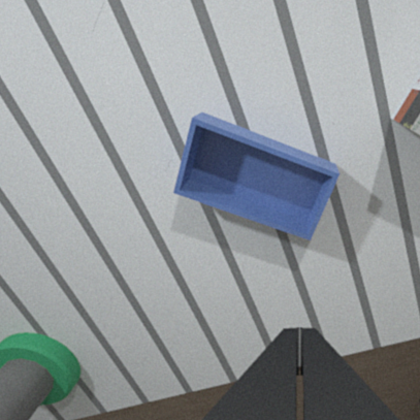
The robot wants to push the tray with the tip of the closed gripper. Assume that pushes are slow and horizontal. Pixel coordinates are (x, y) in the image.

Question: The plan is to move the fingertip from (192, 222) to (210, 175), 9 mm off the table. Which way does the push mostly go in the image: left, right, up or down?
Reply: up

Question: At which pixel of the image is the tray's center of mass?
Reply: (258, 176)

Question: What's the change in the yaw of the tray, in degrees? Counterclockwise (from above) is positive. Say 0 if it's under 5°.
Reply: -20
